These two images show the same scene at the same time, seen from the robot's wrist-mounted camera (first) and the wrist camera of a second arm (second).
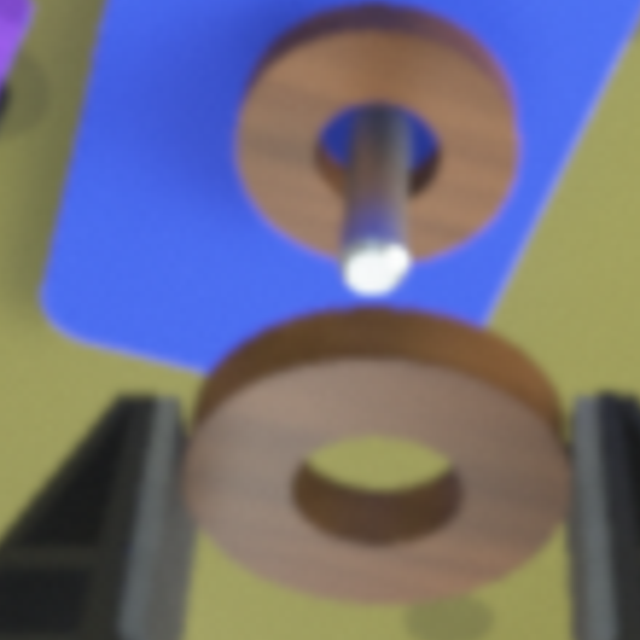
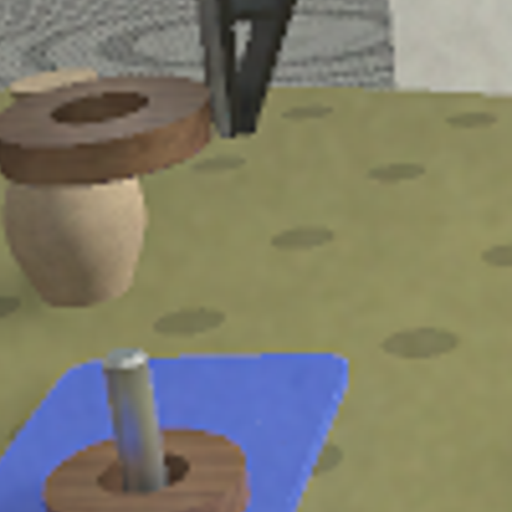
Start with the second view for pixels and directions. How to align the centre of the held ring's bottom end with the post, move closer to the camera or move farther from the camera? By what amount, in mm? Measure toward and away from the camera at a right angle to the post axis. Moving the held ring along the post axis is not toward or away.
7.8 mm closer

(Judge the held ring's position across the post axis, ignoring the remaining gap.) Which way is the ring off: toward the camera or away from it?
Away from the camera, 7.8 mm.

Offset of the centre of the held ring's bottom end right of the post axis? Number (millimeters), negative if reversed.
2.1

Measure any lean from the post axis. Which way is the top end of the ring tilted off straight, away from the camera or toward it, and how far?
Toward the camera, 3 degrees

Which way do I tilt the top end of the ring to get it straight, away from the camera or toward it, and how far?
Away from the camera, 3 degrees
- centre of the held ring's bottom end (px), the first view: (379, 435)
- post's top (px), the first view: (371, 273)
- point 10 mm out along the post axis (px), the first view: (368, 332)
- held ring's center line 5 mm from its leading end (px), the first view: (377, 476)
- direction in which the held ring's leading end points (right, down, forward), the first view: [0.02, -0.74, 0.67]
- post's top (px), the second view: (123, 353)
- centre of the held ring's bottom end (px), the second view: (105, 148)
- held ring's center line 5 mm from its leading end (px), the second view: (100, 119)
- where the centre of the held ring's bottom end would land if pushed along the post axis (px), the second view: (133, 334)
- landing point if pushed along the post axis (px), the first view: (388, 217)
